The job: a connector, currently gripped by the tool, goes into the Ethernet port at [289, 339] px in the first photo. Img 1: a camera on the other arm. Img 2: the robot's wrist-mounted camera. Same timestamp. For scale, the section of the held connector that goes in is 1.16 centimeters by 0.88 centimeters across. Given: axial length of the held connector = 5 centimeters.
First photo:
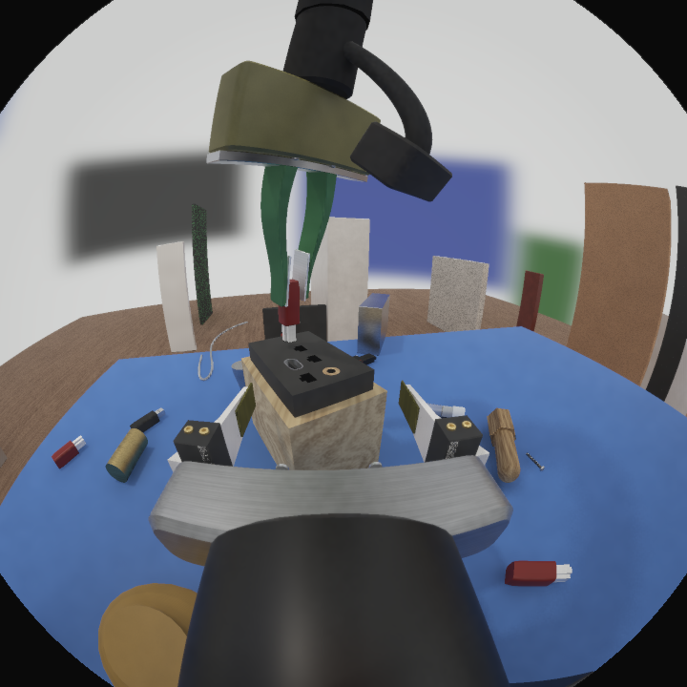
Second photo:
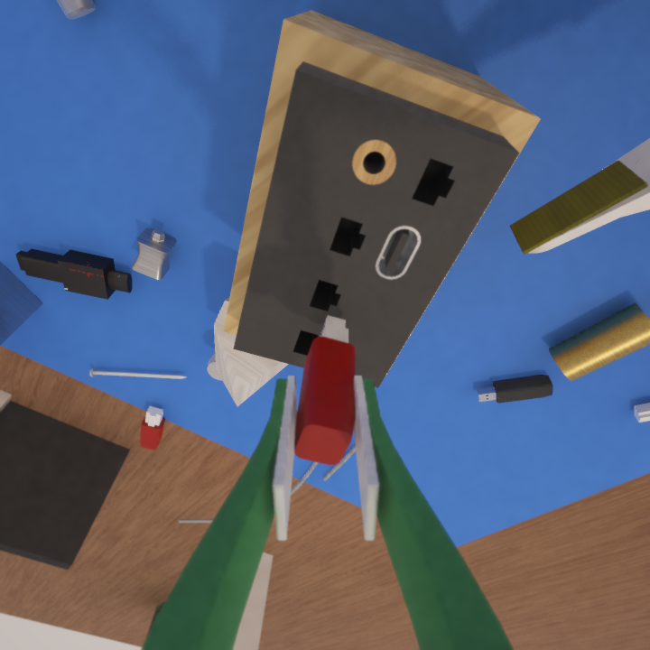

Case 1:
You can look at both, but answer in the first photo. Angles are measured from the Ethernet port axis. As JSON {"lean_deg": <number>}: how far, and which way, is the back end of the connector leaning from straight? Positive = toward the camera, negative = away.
{"lean_deg": 3}
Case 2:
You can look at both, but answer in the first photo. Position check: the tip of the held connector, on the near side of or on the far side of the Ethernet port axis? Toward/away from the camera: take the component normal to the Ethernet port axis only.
near side
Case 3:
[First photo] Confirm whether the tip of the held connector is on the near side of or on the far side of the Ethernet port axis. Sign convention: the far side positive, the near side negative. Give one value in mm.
-17
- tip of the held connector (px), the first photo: [289, 339]
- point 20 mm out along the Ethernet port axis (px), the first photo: [288, 318]
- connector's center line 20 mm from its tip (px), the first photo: [288, 316]
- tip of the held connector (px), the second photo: [331, 329]
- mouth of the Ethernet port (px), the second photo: [305, 343]
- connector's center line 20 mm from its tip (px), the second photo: [328, 367]
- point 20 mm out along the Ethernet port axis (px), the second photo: [299, 381]
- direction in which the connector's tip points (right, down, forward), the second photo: [0.07, -0.60, 0.80]
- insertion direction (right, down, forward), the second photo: [0.07, -0.64, 0.77]
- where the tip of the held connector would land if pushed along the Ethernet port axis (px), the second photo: [332, 318]
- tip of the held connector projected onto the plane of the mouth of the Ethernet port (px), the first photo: [290, 346]
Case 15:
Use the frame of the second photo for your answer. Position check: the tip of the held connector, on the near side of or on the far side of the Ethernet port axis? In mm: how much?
14 mm to the near side
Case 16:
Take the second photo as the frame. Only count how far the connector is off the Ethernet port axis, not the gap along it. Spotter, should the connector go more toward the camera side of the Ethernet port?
No
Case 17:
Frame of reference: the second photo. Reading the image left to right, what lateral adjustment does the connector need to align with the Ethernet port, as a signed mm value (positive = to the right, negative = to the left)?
-9 mm
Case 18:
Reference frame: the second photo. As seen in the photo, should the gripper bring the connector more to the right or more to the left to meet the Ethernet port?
It should bring it more to the left.
